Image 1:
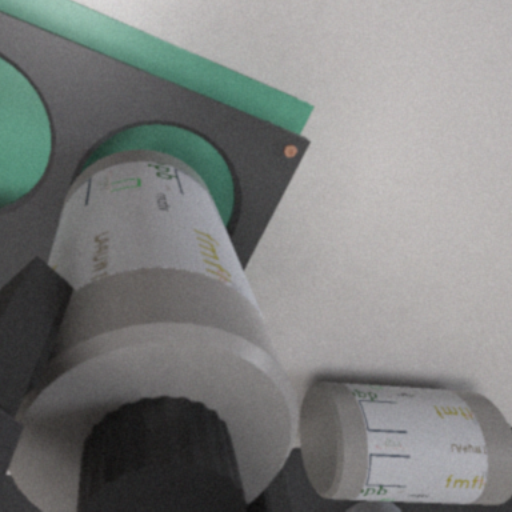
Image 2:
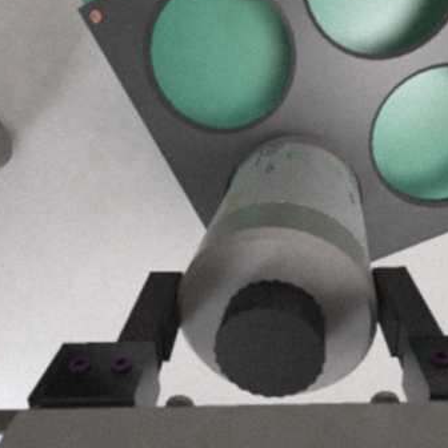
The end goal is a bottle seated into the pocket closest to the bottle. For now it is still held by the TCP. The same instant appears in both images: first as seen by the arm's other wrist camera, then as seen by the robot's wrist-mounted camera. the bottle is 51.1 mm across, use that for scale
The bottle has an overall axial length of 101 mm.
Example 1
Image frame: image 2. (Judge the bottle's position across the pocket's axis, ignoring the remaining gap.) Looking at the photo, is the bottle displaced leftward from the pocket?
No

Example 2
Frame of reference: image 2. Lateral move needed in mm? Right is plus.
-1.5 mm

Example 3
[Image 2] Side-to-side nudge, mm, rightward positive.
-1.5 mm

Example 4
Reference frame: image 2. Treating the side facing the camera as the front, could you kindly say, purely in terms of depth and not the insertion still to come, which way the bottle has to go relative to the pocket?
Toward the back

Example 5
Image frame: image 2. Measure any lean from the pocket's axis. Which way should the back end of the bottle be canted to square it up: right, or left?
It should be canted right.

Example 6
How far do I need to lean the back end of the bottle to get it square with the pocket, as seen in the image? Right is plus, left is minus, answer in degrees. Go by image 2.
4°
